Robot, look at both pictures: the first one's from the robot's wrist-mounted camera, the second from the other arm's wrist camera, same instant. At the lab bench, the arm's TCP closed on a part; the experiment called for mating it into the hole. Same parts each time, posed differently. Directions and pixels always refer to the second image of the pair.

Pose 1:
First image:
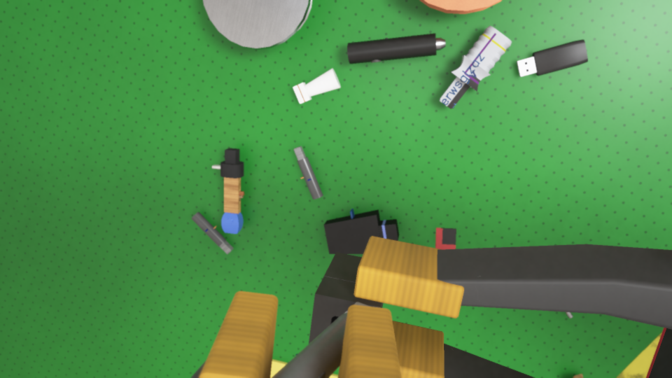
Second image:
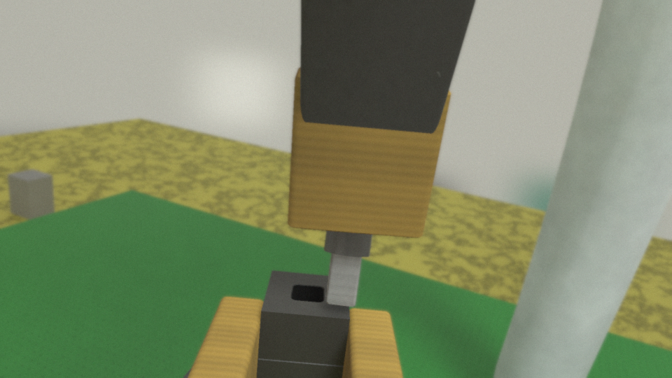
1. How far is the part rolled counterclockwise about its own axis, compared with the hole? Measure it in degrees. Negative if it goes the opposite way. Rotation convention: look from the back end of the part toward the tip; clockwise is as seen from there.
0.0
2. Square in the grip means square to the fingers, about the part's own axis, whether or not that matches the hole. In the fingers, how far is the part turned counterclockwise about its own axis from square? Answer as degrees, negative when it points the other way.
-0.7
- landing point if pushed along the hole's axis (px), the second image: [339, 308]
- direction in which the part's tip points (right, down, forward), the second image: [-0.13, 0.99, 0.03]
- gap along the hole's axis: 1.7 mm

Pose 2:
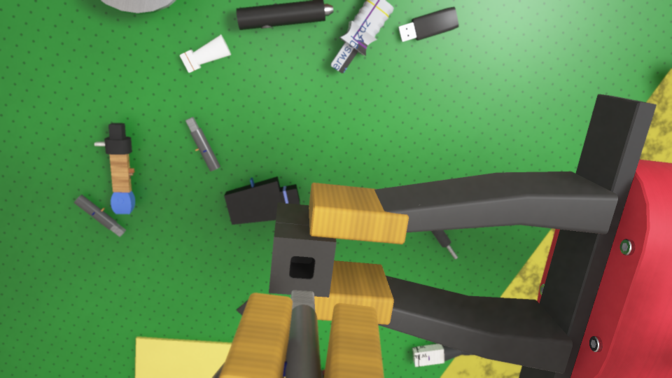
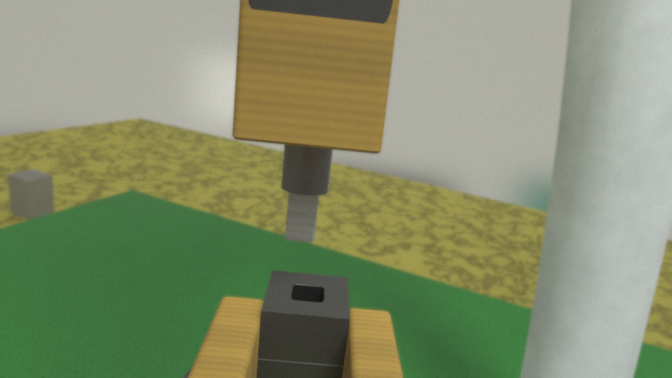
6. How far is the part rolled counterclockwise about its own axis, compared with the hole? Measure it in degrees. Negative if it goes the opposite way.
0.0
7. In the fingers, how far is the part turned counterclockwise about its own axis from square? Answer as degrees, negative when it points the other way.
0.0
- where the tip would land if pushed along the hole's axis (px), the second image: [295, 291]
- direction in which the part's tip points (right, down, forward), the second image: [-0.11, 0.95, 0.30]
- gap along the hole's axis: 13.6 mm

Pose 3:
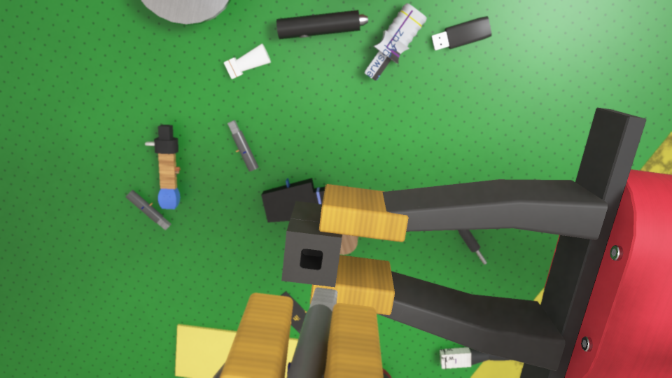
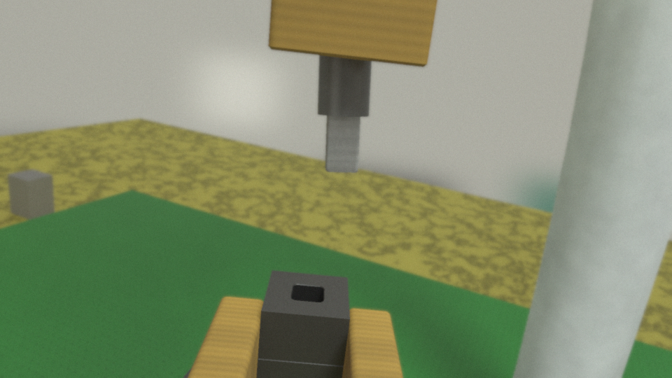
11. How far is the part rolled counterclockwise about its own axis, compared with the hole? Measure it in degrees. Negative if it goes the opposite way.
2.0
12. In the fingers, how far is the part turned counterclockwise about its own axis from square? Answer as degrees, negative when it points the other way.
2.2
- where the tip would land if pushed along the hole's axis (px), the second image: [325, 307]
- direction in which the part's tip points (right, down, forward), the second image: [-0.04, 0.98, 0.21]
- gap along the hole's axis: 30.4 mm
